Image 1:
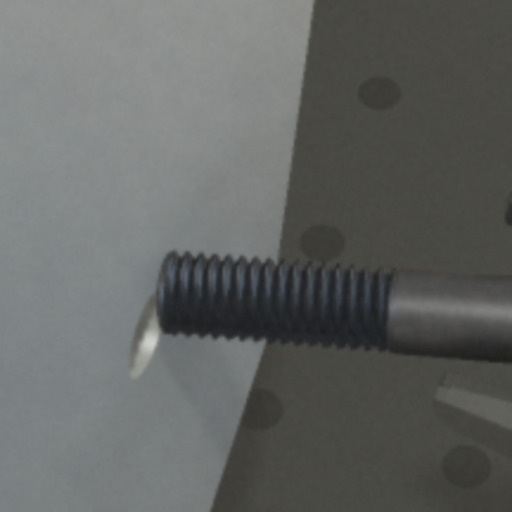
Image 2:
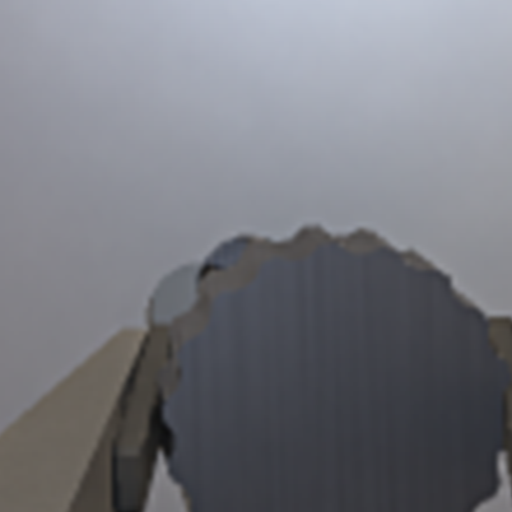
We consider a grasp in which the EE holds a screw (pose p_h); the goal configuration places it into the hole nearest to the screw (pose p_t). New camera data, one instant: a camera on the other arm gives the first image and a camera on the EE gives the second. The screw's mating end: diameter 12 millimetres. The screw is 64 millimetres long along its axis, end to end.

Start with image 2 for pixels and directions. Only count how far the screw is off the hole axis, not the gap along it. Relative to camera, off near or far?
Near
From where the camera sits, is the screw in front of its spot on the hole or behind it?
in front
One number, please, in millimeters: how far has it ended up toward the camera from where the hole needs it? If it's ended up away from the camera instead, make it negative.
+5 mm
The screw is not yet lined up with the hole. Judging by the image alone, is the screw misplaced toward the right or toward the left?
Toward the right
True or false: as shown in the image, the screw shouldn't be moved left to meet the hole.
False
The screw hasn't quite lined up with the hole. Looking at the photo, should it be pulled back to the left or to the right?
It should be pulled back to the left.
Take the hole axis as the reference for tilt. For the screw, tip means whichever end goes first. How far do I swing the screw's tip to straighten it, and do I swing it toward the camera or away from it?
8°, toward the camera
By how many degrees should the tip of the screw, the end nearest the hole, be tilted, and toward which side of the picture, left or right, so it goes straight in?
8° to the right
